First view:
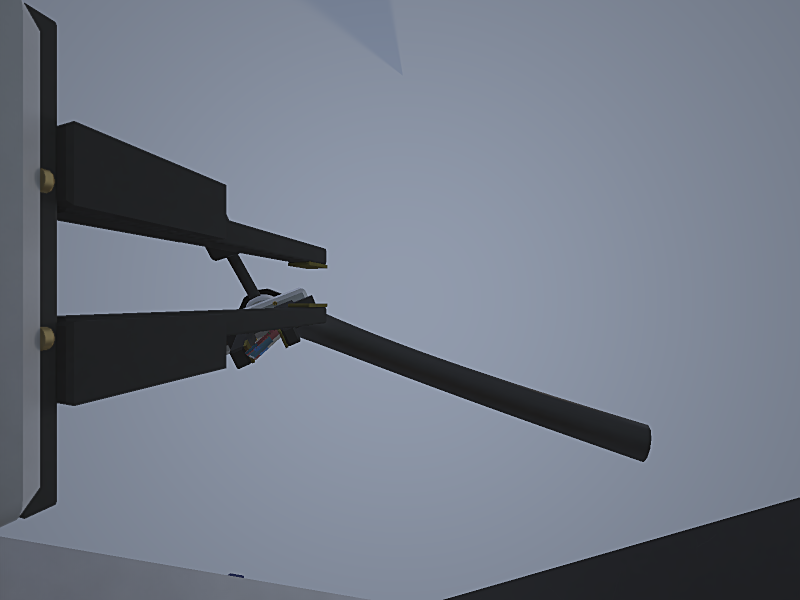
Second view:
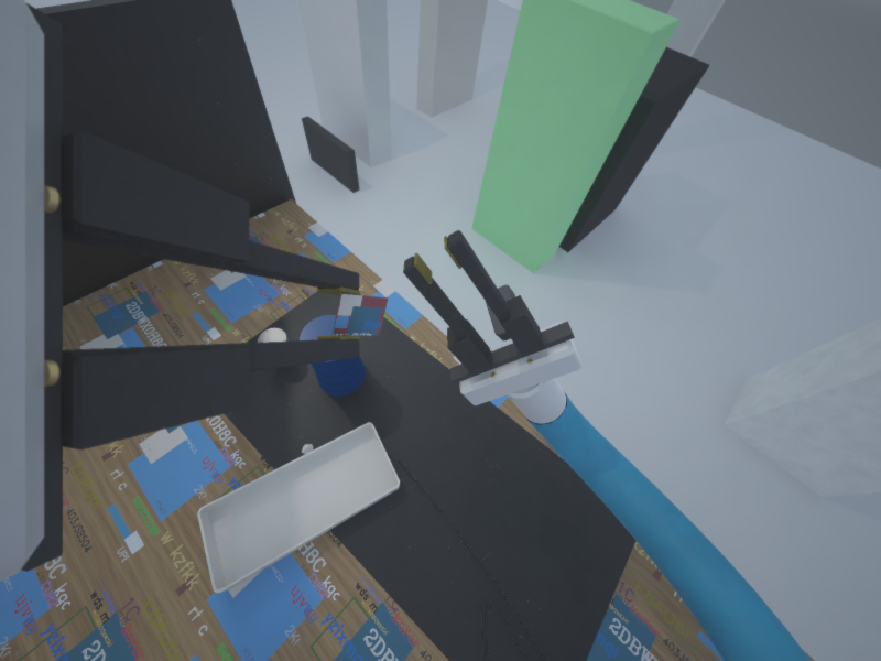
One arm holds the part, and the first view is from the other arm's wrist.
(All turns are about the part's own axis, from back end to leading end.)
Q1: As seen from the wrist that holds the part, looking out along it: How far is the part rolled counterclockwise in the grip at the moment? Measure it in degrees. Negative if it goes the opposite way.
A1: -20.6
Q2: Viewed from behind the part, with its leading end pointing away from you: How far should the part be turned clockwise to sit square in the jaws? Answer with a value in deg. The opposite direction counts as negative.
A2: -20.6
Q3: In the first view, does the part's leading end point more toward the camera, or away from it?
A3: Toward
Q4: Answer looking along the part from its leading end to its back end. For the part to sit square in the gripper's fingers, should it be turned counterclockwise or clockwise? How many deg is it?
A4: 20.6° clockwise
